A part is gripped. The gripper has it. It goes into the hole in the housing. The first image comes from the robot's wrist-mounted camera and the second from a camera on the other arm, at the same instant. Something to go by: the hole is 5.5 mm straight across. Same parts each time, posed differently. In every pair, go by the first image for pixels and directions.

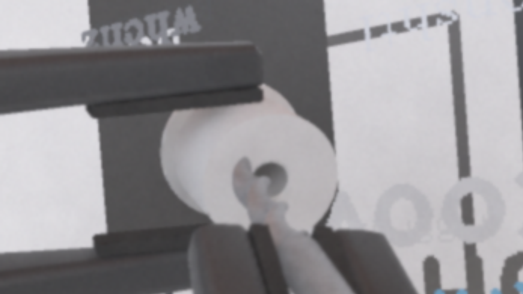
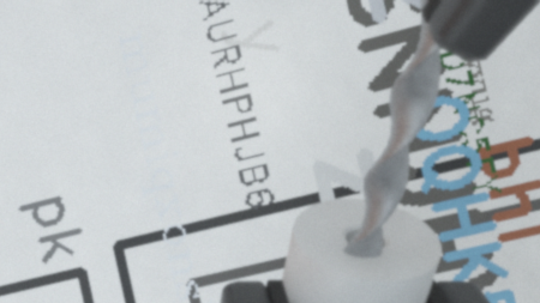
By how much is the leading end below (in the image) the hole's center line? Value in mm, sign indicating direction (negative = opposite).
-1.3
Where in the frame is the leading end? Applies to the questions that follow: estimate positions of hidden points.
(243, 173)

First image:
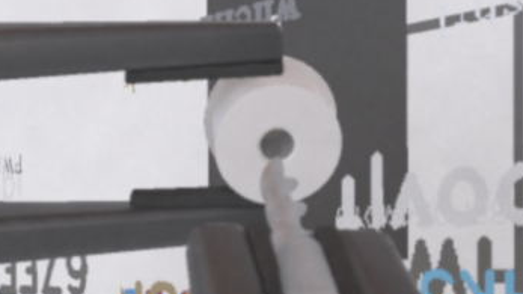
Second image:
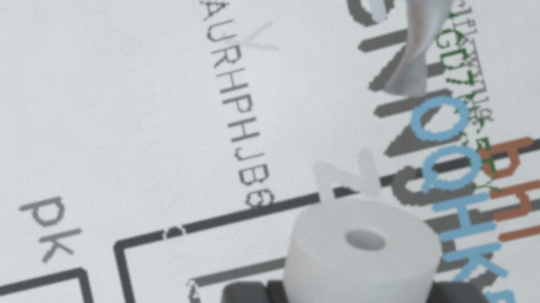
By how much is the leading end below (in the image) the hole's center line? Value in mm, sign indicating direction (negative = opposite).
-0.7
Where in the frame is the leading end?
(275, 173)
